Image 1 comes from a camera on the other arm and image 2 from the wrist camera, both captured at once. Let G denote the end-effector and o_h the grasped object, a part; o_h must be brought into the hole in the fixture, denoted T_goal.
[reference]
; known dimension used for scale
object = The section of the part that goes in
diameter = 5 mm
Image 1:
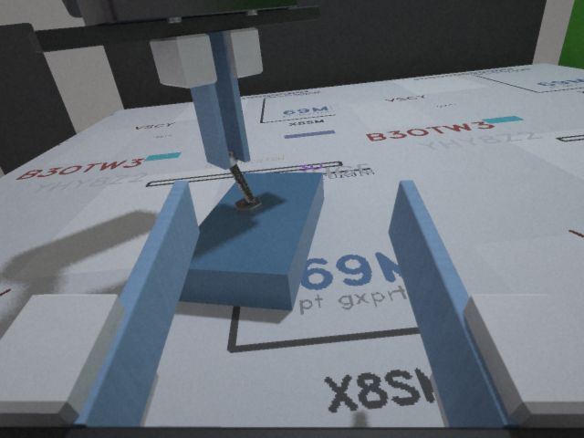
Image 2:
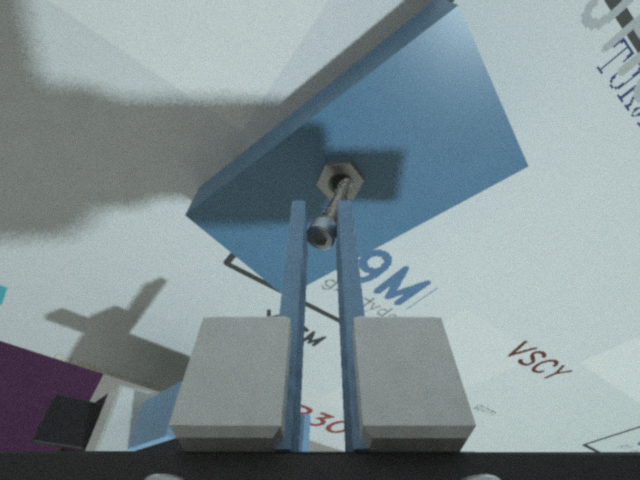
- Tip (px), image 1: (250, 199)
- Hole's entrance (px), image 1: (247, 202)
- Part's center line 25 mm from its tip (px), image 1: (230, 162)
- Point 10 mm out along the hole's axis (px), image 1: (244, 185)
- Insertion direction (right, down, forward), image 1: [0.10, 0.86, 0.49]
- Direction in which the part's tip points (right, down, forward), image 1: [0.33, 0.71, 0.62]
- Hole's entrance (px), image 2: (340, 183)
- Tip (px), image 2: (347, 184)
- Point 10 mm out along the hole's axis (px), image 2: (341, 200)
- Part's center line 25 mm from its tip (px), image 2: (324, 229)
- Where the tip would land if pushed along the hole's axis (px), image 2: (347, 183)
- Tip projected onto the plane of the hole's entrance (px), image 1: (251, 201)
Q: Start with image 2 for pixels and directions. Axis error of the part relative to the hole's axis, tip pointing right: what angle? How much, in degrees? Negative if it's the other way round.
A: 17.4
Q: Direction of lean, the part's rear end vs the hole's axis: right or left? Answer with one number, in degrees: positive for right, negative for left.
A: -17.4
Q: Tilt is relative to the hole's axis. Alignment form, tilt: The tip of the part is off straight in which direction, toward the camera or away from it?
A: The tip is off straight by 3.0° away from the camera.
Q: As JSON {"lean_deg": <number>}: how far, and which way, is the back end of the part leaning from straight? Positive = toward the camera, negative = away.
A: {"lean_deg": 3.0}
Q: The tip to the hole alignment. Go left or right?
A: Left
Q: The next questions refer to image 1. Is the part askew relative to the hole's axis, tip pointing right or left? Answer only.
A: Right
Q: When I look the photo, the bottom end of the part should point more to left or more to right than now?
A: left
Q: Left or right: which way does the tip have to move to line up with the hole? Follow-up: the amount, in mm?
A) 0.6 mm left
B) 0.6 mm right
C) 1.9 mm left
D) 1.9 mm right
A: C
